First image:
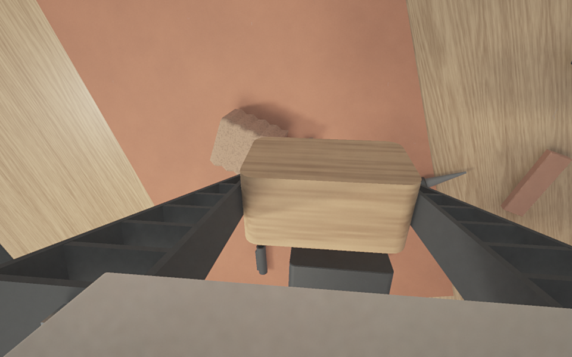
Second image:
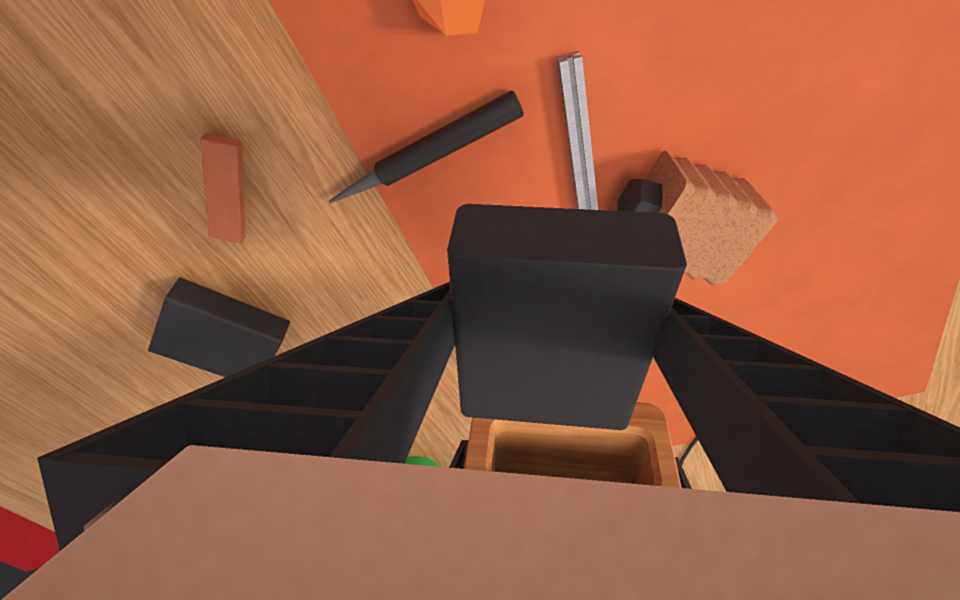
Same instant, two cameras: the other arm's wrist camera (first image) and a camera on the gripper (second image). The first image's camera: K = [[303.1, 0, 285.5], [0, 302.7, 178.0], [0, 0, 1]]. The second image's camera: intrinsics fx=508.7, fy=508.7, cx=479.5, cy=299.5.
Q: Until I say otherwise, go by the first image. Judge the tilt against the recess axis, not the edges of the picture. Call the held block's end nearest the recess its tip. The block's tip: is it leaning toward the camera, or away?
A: away
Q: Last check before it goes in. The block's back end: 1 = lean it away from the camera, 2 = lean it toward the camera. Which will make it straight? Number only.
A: 1
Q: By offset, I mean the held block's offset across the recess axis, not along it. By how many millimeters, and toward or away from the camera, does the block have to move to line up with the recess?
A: 5.2 mm toward the camera.
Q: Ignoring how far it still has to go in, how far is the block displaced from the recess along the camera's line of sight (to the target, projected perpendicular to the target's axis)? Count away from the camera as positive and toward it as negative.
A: +5.2 mm
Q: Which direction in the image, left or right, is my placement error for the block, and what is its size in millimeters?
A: Right, 11.0 mm
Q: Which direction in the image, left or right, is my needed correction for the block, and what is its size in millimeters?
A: Left, 11.0 mm
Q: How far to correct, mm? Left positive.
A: 11.0 mm
